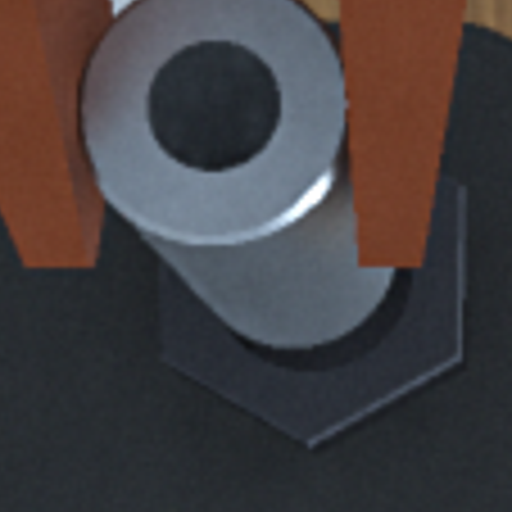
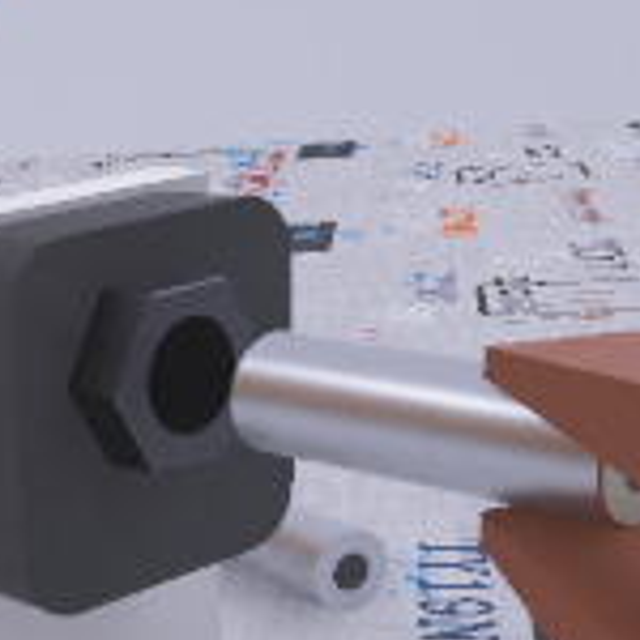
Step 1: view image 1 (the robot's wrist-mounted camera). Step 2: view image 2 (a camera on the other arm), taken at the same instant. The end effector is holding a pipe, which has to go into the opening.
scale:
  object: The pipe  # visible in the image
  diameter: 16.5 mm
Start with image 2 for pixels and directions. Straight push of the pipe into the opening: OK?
Yes. It's lined up and straight, so guide it straight in.
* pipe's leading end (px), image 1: x=294, y=245
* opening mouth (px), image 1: x=311, y=270
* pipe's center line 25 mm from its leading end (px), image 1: x=262, y=190
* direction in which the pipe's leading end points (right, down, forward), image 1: [0.00, 0.19, 0.98]
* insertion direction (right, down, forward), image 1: [0.00, 0.19, 0.98]
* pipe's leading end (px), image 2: x=273, y=391
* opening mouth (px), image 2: x=192, y=375
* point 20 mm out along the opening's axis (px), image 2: x=301, y=395
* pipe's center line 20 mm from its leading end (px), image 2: x=395, y=413
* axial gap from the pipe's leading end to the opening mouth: 15 mm
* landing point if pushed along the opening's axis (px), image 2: x=192, y=376
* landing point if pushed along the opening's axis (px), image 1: x=309, y=272
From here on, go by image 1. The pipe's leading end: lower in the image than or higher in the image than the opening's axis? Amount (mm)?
0 mm
